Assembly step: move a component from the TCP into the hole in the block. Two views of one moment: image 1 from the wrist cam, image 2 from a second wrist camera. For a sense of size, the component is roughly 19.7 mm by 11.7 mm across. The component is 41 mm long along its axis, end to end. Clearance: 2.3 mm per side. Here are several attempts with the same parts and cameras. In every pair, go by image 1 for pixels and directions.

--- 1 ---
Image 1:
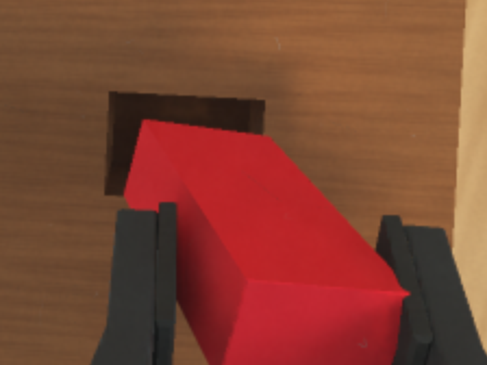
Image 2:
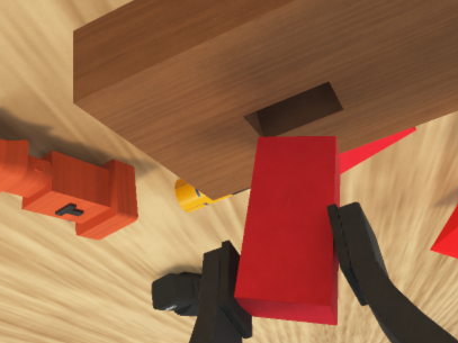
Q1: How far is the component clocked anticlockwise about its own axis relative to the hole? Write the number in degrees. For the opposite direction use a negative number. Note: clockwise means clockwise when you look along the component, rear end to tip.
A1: -9.8
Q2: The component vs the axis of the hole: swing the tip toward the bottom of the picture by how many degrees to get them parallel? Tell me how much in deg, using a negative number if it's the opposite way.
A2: 12.4
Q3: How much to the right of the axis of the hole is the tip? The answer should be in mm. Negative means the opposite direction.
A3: 2
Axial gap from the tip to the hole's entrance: 11 mm

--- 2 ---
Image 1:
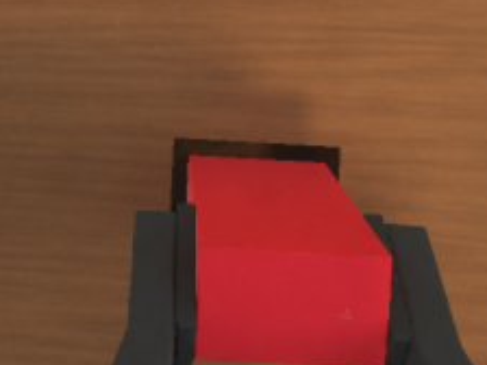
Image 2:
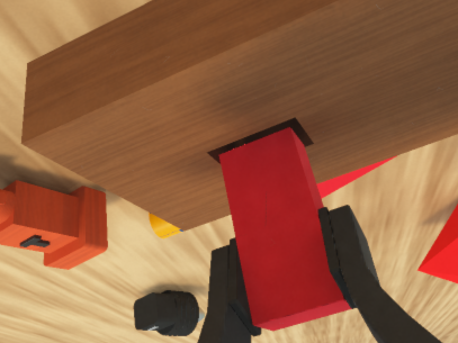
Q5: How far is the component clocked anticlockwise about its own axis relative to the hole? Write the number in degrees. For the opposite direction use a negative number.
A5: 0.0
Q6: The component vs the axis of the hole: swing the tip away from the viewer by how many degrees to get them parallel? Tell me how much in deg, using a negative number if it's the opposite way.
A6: 0.0
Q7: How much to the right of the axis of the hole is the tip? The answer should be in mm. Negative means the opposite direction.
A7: 0
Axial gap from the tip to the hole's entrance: 0 mm
